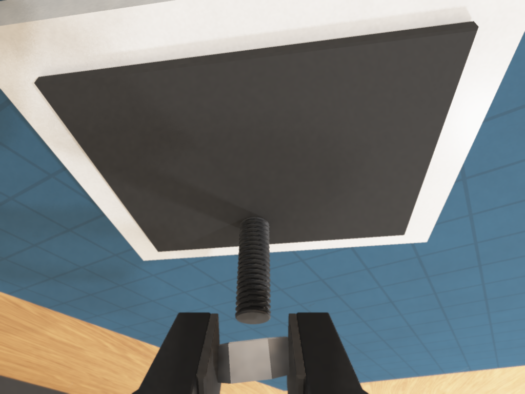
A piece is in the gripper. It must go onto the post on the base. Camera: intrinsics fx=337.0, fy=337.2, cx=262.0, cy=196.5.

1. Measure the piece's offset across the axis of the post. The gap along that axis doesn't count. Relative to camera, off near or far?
Near
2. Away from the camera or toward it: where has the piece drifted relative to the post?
Toward it
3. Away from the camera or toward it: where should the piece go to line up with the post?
Away from it
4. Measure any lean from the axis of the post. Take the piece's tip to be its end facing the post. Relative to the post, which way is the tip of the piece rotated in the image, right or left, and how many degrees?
Left, 7 degrees
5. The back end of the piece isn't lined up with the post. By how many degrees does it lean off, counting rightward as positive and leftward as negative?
+7°
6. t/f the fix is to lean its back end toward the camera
true
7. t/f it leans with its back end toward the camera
false
